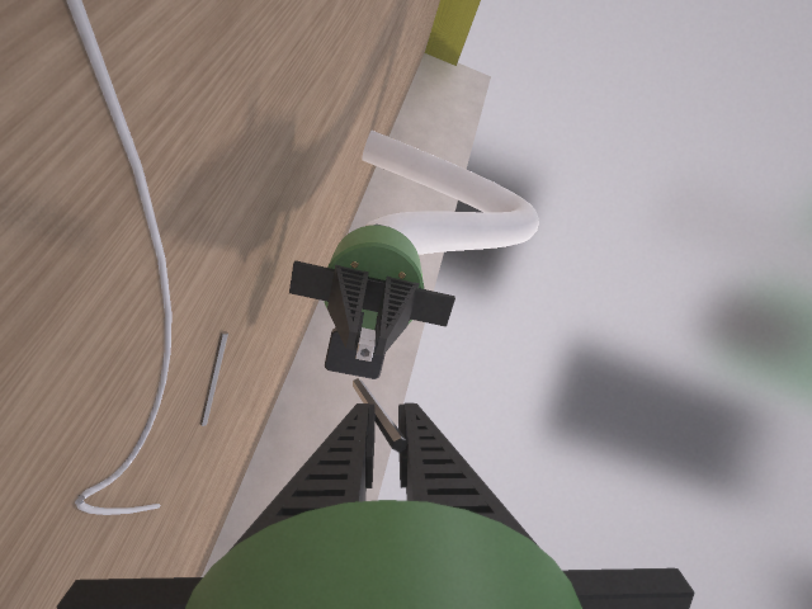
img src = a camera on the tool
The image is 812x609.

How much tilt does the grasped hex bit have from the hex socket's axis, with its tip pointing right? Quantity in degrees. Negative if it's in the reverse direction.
-11
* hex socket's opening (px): (365, 352)
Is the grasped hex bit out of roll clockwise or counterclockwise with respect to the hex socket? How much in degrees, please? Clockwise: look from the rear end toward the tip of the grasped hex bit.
Hard to tell from this view: probably between 22° clockwise and 13° counterclockwise. A closer look or another angle would help.
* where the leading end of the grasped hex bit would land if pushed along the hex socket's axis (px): (361, 352)
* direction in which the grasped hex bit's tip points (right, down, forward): [-0.26, -0.05, 0.96]
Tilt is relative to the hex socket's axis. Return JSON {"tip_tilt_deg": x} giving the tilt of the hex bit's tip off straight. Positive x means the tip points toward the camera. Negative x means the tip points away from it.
{"tip_tilt_deg": -17}
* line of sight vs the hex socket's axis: 25°
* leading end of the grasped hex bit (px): (357, 383)
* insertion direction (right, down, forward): [-0.04, -0.32, 0.95]
